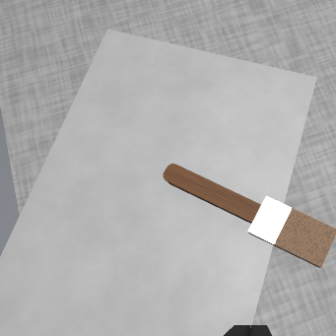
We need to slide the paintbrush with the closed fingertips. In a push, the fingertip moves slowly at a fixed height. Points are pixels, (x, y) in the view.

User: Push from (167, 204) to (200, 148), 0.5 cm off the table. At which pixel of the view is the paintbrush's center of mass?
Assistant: (257, 214)

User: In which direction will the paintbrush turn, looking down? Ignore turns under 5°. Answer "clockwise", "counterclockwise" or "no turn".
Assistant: clockwise
